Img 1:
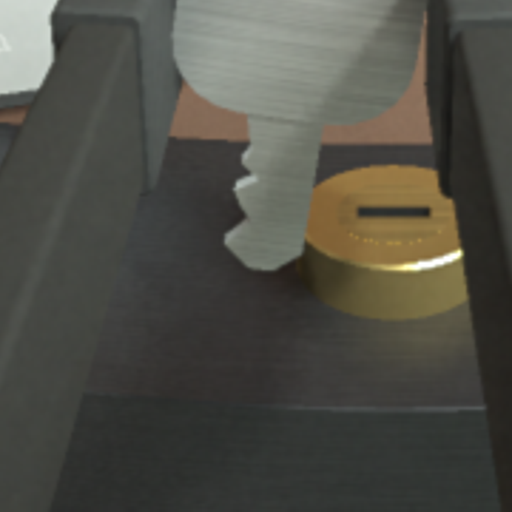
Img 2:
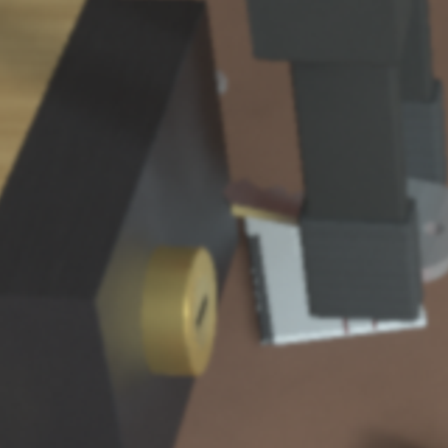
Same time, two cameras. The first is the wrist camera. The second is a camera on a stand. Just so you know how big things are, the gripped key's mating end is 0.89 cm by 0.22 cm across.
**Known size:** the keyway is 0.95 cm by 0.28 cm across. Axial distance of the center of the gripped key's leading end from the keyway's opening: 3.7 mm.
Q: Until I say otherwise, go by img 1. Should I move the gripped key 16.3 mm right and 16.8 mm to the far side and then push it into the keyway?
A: Not yet. Swing the gripped key's back end 8.4° left and 4.1° to the near side, pivoting on its tip. Then make that move, and slide it straight in.
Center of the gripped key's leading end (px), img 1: [260, 264]
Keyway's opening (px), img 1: [393, 212]
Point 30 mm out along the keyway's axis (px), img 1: [397, 13]
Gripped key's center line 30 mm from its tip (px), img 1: [295, 42]
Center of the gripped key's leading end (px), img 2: [225, 192]
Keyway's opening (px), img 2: [201, 312]
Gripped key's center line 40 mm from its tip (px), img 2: [422, 232]
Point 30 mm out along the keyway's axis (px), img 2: [352, 319]
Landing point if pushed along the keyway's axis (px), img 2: [207, 192]
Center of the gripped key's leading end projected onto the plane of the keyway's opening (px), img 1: [261, 287]
